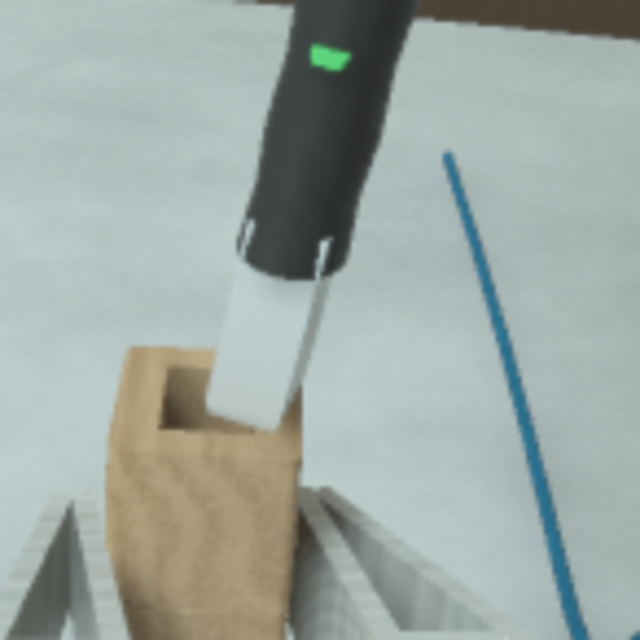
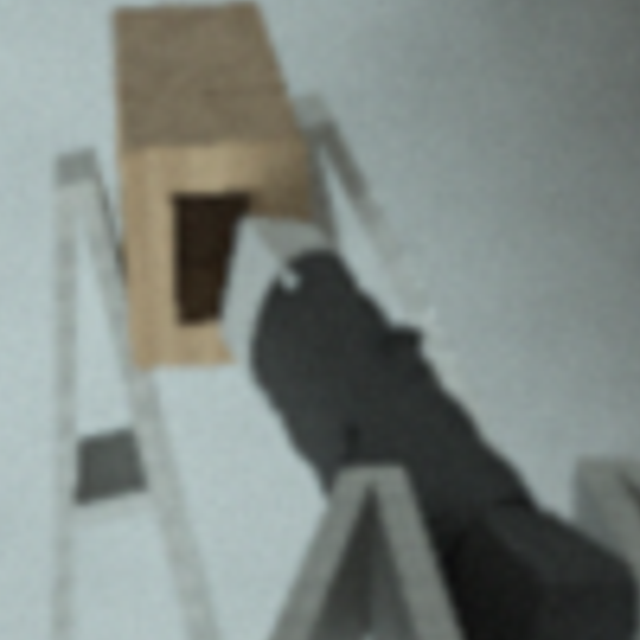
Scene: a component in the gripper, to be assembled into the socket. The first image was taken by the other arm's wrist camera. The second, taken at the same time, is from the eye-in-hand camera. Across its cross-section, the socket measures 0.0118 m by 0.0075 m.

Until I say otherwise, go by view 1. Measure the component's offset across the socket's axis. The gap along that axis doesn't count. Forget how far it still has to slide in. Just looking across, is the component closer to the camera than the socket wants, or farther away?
closer
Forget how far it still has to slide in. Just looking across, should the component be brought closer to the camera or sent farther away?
farther away
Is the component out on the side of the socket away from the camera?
No
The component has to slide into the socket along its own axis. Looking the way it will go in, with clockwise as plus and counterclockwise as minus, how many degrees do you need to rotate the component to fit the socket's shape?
-12°
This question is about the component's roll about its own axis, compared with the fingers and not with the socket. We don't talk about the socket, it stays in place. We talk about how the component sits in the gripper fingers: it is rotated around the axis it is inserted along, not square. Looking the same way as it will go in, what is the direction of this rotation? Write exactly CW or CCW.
CW
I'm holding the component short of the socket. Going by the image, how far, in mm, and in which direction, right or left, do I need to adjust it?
3.6 mm, left
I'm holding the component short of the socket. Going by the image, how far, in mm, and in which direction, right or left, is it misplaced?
3.6 mm, right
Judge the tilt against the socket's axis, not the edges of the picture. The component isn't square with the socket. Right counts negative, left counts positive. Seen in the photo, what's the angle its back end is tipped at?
-9°
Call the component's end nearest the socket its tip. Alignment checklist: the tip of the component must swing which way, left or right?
right
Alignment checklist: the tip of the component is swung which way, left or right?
left
